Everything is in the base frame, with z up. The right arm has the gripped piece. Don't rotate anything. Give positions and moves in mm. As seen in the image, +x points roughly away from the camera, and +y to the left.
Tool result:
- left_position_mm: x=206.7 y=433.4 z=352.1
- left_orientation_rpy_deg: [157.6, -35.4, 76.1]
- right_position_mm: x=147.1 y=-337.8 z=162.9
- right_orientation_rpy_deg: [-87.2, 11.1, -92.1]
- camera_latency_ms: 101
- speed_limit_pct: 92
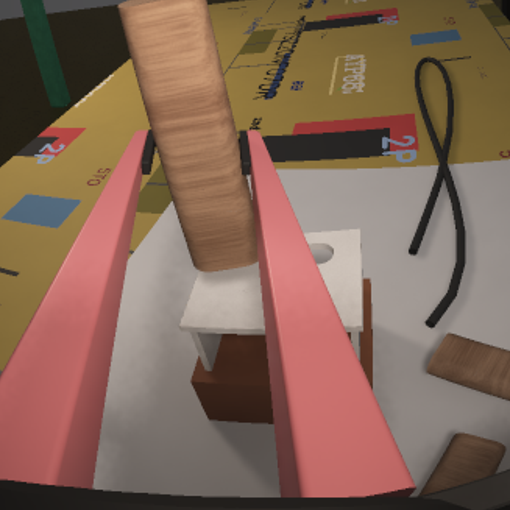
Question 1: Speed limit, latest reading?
92%
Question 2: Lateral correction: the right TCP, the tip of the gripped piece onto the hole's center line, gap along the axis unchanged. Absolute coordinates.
x=179.8 y=-367.7 z=162.9
